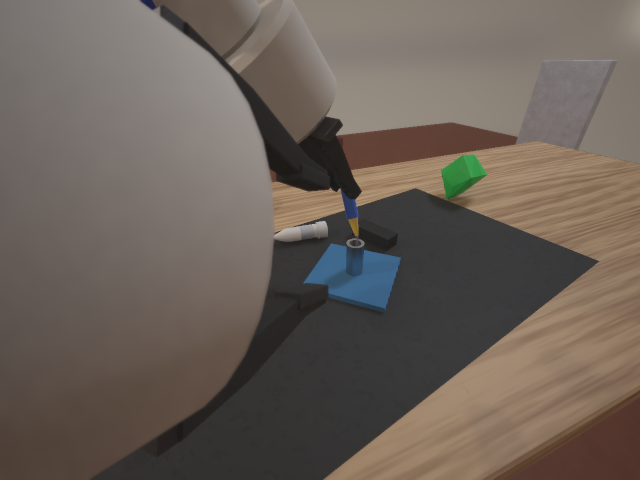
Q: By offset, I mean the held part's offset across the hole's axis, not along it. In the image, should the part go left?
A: Yes

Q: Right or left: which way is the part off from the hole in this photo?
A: It's off to the right.

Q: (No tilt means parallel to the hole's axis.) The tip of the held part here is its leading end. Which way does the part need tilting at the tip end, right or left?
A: Left

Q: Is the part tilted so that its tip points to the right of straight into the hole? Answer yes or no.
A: yes

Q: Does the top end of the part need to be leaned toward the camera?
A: Yes

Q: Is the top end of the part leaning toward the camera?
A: No
